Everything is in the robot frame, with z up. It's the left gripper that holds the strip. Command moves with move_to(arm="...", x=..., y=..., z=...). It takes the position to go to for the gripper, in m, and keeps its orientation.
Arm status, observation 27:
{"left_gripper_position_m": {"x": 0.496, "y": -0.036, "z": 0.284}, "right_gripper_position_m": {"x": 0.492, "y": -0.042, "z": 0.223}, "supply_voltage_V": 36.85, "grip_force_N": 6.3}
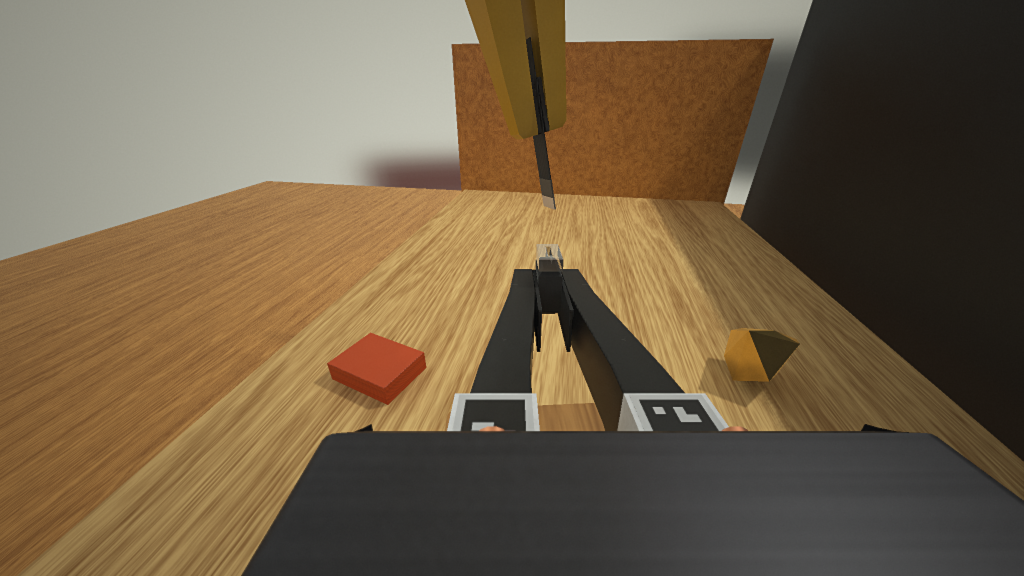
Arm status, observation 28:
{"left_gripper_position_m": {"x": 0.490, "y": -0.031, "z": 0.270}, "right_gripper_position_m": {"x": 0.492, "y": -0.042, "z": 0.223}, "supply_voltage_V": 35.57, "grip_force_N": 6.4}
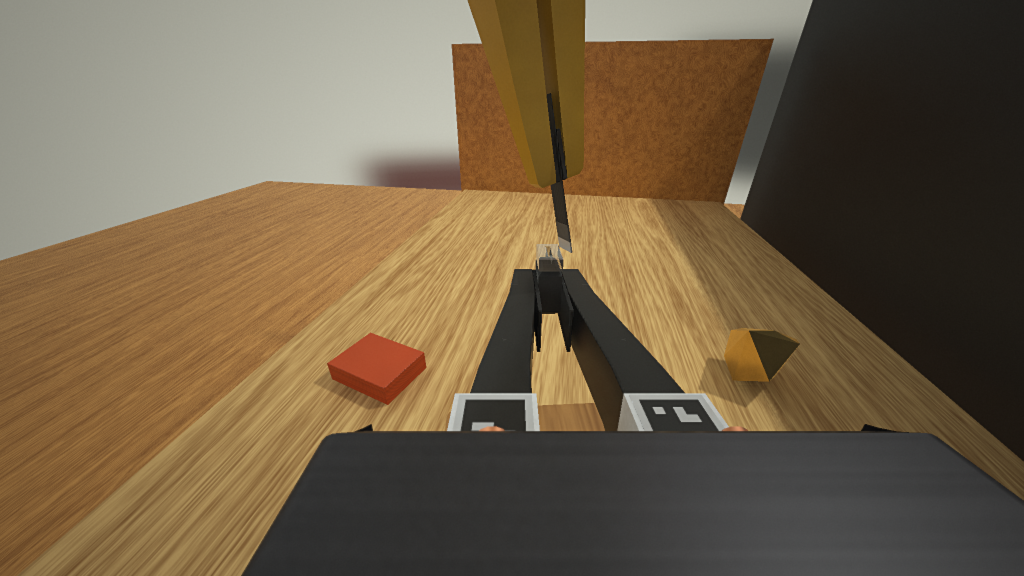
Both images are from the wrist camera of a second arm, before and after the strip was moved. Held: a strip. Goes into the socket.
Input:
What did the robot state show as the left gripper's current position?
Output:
{"x": 0.490, "y": -0.031, "z": 0.270}

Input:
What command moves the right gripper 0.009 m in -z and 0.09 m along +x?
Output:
move_to(arm="right", x=0.582, y=-0.042, z=0.214)

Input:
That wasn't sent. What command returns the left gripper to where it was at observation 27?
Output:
move_to(arm="left", x=0.496, y=-0.036, z=0.284)
